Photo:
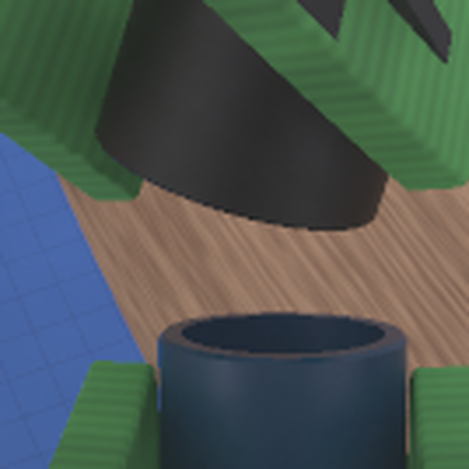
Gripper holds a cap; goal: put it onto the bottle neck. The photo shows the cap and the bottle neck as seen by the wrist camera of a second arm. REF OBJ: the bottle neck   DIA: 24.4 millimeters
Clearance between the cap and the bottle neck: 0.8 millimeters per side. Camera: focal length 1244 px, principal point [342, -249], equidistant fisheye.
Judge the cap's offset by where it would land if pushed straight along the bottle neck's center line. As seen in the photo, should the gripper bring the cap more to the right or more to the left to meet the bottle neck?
It should bring it more to the right.
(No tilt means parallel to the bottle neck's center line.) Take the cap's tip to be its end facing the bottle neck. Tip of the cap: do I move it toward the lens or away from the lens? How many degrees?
Toward the lens, 11°
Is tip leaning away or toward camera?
away
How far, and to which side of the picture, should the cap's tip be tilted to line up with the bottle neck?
16° to the right
